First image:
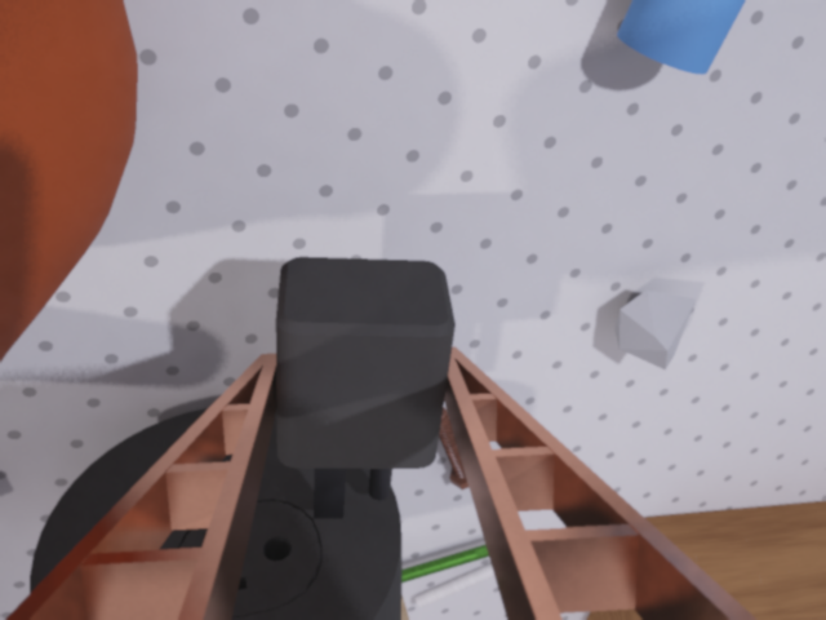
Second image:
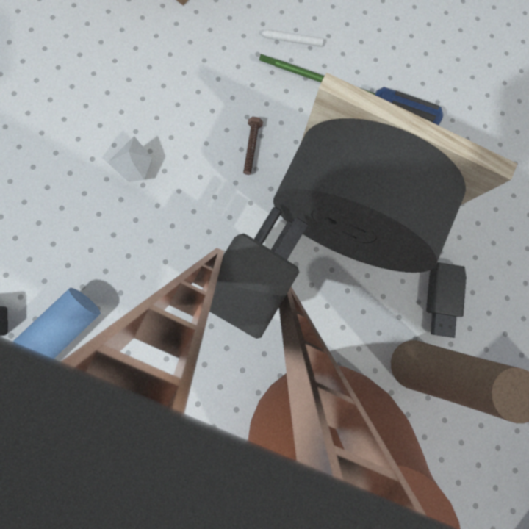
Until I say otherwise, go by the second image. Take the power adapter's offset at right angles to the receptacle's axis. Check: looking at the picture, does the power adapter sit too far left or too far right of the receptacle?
Too far left
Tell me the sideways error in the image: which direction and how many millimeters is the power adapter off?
Left, 23.9 mm
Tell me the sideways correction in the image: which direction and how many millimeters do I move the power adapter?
Right, 23.9 mm
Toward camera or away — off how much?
5.1 mm away from the camera.
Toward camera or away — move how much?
5.1 mm toward the camera.
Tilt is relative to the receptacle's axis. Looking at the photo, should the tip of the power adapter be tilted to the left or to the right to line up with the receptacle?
To the left.
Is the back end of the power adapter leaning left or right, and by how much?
Left, 5°
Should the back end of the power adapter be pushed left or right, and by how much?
Right, 5°
